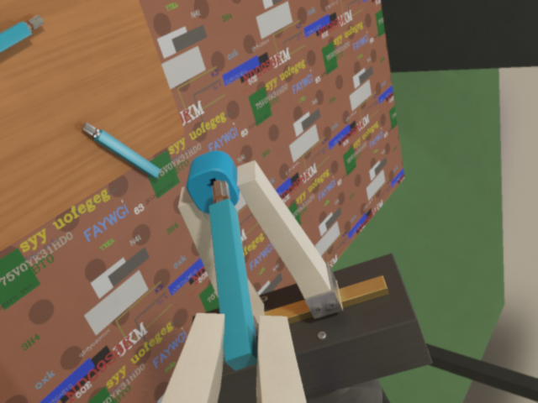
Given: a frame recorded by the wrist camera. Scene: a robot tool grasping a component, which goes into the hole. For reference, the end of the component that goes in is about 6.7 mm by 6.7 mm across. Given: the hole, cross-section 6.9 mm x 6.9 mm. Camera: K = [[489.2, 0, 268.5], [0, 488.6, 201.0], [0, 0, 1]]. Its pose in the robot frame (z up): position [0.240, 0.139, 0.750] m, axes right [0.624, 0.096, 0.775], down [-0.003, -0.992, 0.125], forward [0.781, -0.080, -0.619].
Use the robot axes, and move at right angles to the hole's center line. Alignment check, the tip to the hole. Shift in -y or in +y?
-y

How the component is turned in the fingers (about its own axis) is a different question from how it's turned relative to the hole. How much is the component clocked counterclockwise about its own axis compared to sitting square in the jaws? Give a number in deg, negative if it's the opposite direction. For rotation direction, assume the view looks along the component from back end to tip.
24

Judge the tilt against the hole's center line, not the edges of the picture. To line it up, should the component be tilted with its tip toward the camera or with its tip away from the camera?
Tilt it 12° with its tip away from the camera.

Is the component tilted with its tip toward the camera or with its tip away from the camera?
It's tilted 12° with its tip toward the camera.

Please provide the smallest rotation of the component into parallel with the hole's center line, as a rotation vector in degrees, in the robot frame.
[-5, -8, -12]

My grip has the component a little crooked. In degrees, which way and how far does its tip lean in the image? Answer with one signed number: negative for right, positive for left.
9°

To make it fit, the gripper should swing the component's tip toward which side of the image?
Right

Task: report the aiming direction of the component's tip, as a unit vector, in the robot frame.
[0.43, 0.64, -0.63]

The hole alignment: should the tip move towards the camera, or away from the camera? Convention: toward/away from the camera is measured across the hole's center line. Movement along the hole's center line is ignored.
Away

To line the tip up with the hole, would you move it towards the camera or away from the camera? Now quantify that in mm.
3.7 mm away

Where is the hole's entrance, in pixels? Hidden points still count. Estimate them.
[214, 184]

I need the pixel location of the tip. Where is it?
[219, 185]

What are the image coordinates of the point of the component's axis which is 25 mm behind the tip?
[225, 227]

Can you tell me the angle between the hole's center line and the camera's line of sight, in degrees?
32

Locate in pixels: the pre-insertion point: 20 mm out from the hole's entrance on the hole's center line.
[212, 209]

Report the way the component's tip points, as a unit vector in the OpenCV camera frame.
[-0.16, -0.72, 0.68]

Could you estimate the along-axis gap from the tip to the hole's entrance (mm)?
5.8

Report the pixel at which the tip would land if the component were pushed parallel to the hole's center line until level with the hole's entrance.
[220, 178]

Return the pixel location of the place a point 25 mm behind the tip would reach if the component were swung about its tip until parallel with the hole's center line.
[216, 217]

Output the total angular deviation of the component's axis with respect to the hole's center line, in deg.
15
